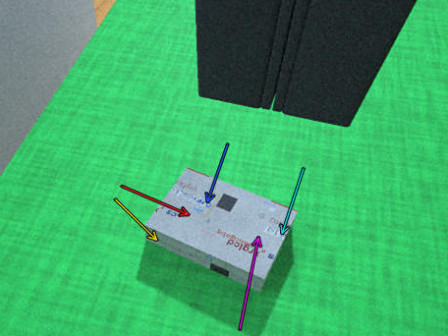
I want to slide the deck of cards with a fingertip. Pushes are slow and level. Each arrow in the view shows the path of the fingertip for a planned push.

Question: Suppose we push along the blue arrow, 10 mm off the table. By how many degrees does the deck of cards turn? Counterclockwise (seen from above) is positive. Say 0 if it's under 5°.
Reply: 15
